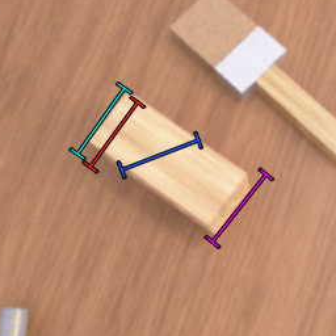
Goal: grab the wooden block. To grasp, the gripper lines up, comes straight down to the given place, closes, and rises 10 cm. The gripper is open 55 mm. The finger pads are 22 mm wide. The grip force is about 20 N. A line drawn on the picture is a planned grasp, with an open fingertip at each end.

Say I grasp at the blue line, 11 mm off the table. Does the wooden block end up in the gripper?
No
